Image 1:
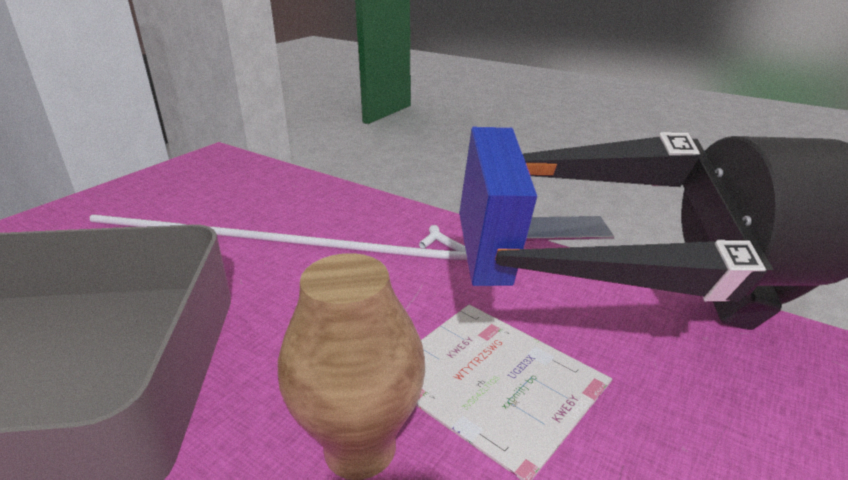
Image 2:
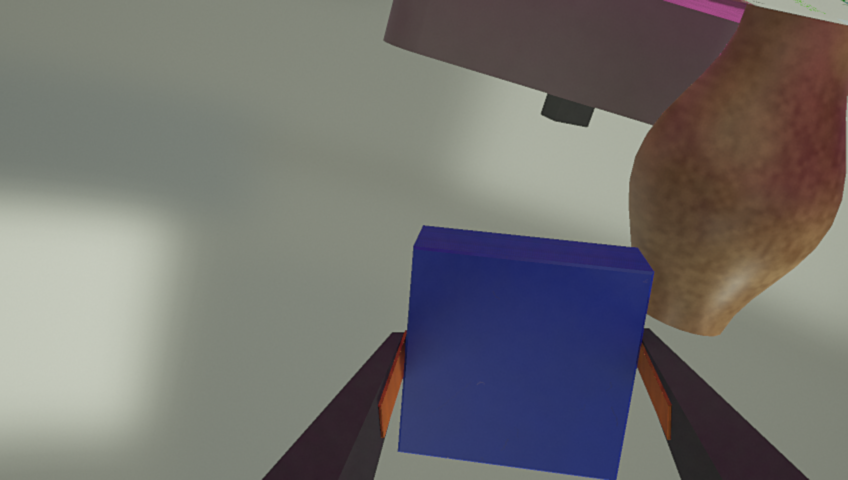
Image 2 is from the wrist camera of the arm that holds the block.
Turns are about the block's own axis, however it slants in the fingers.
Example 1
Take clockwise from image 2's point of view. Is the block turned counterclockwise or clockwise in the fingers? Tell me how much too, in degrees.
Clockwise, 8 degrees
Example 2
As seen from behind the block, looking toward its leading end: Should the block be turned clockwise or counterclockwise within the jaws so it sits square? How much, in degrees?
Counterclockwise, 8 degrees
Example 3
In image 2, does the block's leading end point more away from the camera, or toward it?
Away
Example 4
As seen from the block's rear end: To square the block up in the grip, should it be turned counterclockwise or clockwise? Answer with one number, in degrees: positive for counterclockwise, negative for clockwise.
8
